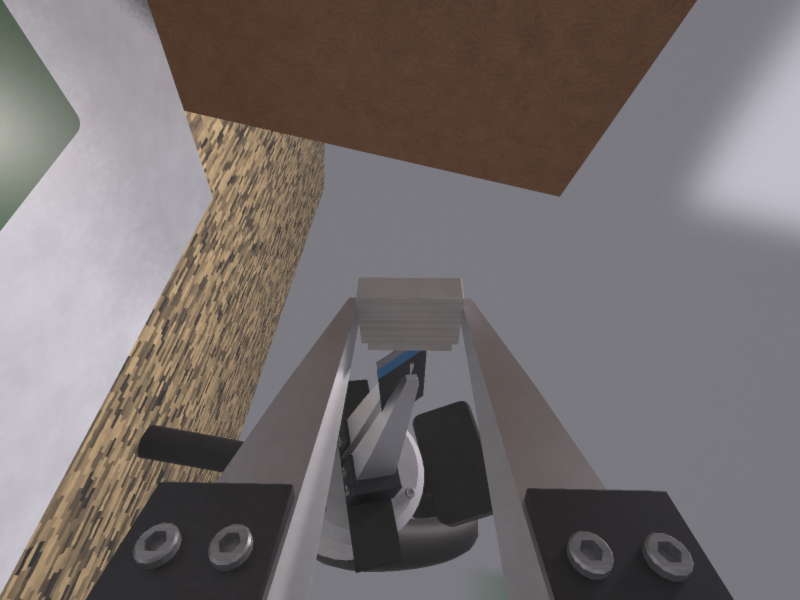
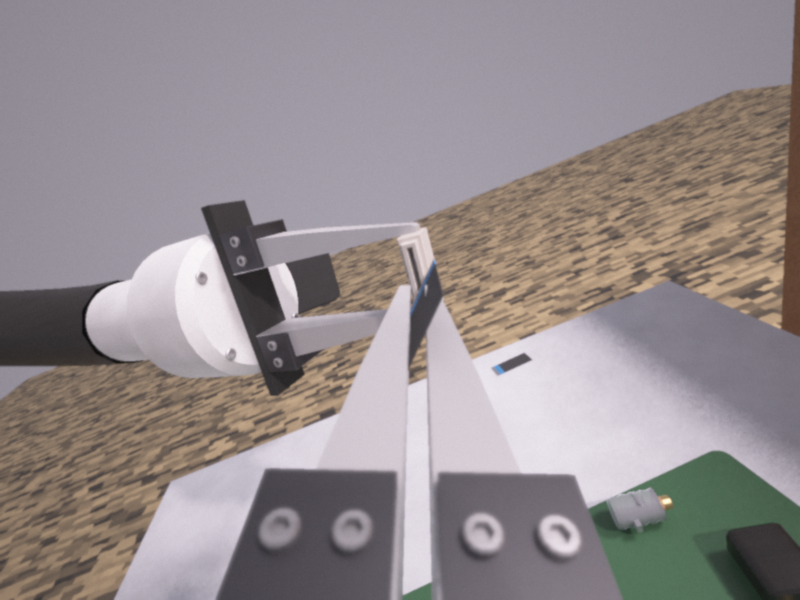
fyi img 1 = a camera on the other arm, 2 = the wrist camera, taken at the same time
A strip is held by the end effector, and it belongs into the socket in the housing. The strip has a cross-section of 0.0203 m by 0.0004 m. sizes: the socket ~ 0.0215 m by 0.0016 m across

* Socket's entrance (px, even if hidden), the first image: (409, 344)
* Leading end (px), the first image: (402, 345)
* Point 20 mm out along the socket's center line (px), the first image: (409, 381)
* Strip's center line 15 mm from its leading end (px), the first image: (403, 369)
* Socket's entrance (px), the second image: (417, 280)
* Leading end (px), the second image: (420, 287)
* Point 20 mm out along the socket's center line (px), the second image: (409, 297)
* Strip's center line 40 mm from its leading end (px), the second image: (422, 327)
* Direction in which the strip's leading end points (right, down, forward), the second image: [0.04, -0.25, 0.97]
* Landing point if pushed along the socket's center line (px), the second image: (421, 286)
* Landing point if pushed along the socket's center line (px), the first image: (402, 342)

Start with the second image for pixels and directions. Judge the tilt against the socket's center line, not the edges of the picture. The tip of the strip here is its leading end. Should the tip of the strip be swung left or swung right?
It should be swung right.

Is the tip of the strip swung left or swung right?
It's swung left.

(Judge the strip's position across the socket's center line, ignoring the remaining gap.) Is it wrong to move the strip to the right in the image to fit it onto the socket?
Yes

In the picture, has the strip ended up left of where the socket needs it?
No

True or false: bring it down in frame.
False

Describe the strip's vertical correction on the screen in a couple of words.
Move it up

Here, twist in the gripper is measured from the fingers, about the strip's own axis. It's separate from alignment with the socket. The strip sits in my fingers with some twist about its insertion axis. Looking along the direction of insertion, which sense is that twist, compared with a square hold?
Clockwise

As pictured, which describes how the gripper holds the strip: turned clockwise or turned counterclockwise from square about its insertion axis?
It's held turned clockwise from square.

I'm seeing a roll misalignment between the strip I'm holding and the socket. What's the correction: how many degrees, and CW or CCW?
38° CCW

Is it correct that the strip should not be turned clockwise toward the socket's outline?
Yes

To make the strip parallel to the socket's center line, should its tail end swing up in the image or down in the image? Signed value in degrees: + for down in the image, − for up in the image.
1

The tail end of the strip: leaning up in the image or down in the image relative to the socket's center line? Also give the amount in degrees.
Up, 1 deg
